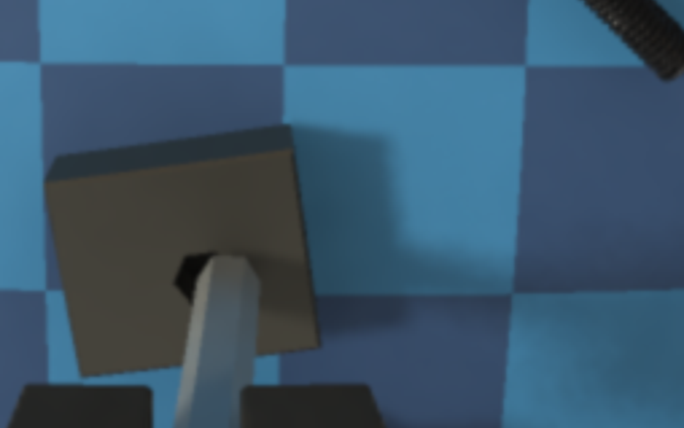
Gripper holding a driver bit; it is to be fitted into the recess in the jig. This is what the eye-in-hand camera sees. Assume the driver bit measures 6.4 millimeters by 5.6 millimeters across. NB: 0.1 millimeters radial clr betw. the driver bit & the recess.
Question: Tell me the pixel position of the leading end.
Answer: (228, 279)
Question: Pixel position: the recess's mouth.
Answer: (204, 279)
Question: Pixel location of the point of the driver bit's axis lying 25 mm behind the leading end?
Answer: (215, 399)
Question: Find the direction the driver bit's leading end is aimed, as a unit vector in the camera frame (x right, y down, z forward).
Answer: [0.07, -0.23, 0.97]
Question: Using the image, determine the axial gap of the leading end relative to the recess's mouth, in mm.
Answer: 1.3 mm
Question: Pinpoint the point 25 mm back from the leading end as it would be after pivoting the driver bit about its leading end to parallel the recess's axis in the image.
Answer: (224, 379)
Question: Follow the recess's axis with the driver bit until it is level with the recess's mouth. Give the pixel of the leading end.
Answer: (229, 274)
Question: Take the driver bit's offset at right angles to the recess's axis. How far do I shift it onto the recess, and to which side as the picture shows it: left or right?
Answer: 2.5 mm to the left
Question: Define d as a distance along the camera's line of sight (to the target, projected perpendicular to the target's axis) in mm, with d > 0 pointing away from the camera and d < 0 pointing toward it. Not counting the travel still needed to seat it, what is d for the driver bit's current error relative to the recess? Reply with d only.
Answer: -0.7
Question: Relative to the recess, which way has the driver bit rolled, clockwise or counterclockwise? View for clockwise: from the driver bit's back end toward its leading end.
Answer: Clockwise
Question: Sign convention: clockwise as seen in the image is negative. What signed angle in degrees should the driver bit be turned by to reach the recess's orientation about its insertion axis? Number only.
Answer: 9
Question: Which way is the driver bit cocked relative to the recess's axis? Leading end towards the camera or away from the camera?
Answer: Towards
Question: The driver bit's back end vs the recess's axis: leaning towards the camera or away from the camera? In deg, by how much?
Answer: Away, 5 degrees
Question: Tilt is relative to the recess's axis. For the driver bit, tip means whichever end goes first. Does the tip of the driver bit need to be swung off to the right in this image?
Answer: No.
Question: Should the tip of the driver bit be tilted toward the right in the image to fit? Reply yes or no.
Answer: no
